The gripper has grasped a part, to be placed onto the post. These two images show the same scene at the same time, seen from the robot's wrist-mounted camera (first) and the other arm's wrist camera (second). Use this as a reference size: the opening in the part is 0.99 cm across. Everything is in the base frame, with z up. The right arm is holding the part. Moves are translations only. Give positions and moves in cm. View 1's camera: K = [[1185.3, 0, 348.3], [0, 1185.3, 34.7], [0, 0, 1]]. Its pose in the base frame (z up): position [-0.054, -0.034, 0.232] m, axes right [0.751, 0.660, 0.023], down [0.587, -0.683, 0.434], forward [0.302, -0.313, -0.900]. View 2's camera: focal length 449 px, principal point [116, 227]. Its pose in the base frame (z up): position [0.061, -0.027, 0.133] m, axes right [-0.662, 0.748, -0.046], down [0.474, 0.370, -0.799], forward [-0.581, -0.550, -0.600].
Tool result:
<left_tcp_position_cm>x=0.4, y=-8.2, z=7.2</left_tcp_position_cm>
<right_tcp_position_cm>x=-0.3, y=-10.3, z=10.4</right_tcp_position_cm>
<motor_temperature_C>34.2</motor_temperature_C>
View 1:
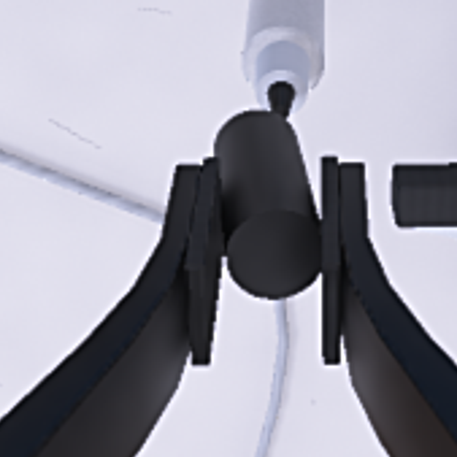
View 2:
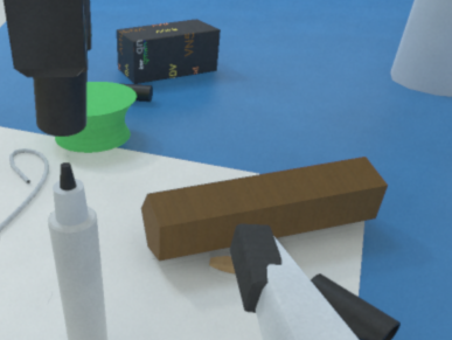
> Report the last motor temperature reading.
34.2 C
